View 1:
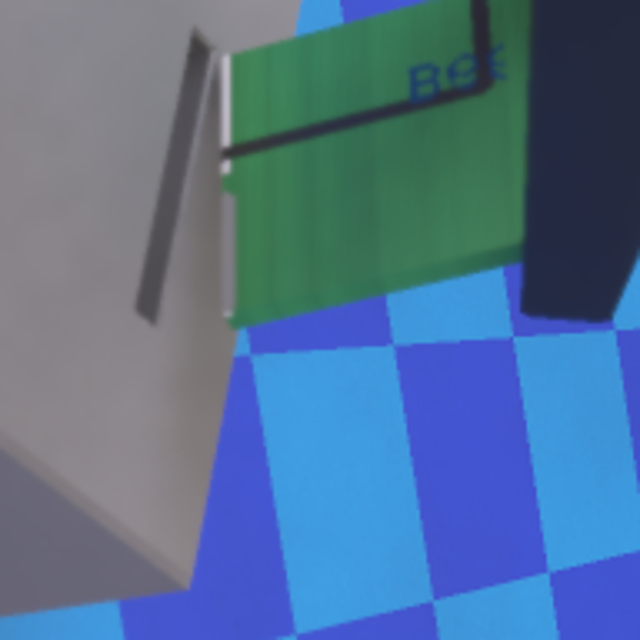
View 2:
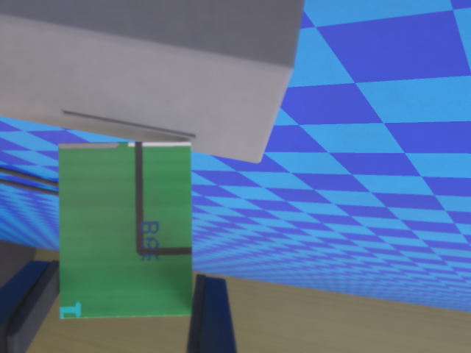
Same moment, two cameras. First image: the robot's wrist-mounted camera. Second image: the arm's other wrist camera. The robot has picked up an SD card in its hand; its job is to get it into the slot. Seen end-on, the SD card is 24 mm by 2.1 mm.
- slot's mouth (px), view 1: (176, 175)
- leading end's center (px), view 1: (225, 190)
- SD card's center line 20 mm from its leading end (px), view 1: (489, 123)
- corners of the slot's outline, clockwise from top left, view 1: (195, 29), (214, 50), (158, 327), (137, 309)
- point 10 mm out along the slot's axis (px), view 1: (289, 145)
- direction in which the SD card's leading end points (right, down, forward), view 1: [-0.94, 0.17, 0.31]
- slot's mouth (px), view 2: (128, 124)
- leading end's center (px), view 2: (125, 142)
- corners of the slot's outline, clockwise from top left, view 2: (59, 109), (194, 134), (194, 138), (63, 114)
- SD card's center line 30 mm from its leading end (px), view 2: (127, 304)
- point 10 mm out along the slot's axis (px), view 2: (115, 177)
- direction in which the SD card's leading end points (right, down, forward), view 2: [-0.01, -1.00, 0.00]
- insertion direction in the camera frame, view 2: [0.17, -0.96, 0.23]
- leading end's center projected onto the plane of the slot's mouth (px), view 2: (128, 128)
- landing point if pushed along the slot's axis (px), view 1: (196, 198)
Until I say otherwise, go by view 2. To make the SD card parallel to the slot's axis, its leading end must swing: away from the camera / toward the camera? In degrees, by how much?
away, 11 degrees
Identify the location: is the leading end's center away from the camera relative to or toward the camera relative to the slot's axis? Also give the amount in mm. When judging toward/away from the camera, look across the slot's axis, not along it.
away, 3 mm
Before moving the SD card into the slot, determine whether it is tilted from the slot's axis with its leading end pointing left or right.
left
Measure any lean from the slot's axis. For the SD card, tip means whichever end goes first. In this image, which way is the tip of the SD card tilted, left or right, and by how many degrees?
Left, 14 degrees
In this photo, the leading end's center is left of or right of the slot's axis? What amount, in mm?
0 mm
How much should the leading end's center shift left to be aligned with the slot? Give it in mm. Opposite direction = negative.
0
